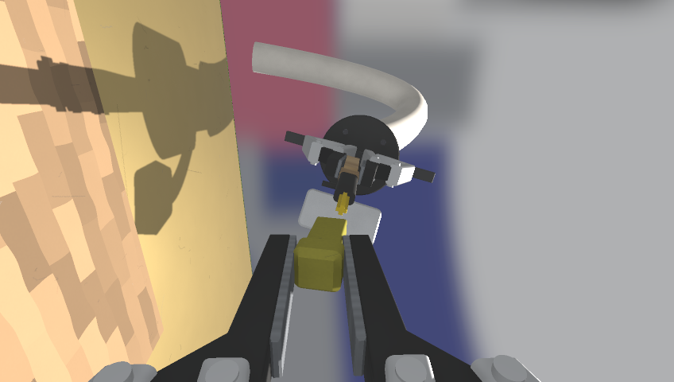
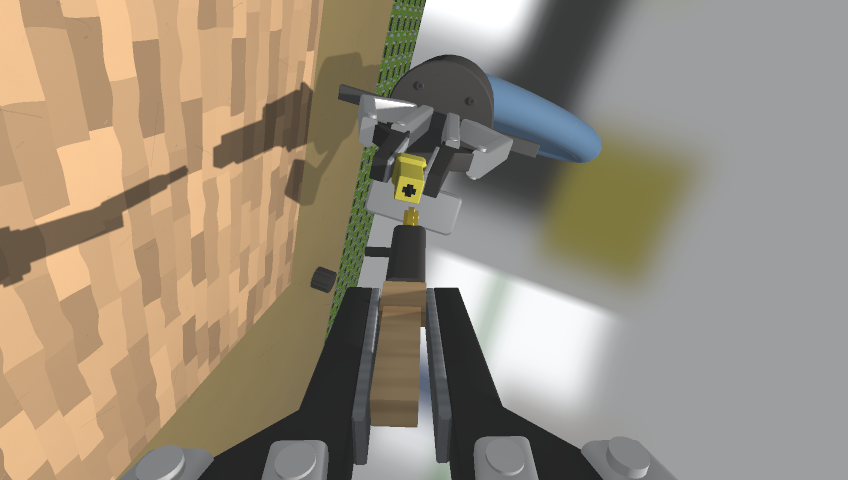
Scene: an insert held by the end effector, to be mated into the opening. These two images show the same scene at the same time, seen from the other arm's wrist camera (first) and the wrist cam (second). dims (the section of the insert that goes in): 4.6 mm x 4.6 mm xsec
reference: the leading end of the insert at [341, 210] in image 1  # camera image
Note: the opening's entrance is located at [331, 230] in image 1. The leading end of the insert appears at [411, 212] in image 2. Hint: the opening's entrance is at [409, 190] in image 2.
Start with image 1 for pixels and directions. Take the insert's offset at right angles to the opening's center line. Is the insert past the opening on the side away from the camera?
Yes
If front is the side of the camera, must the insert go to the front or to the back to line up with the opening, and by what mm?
To the front, 2 mm.
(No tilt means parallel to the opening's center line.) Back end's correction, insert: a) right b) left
a
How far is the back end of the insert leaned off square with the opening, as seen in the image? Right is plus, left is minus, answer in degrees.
-3°
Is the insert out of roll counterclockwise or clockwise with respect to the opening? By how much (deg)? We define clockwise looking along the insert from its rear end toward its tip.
12° counterclockwise
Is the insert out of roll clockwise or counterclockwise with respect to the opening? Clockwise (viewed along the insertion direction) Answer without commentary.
Counterclockwise
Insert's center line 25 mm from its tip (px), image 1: [346, 188]
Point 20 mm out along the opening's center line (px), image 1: [340, 207]
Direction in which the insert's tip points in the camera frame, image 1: [-0.10, 0.35, -0.93]
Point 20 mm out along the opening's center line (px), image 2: [409, 215]
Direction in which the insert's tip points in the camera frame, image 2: [0.01, -0.52, 0.86]
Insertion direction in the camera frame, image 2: [-0.04, -0.53, 0.85]
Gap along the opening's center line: 23 mm
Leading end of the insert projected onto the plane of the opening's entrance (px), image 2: [410, 184]
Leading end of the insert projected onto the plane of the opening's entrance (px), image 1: [331, 237]
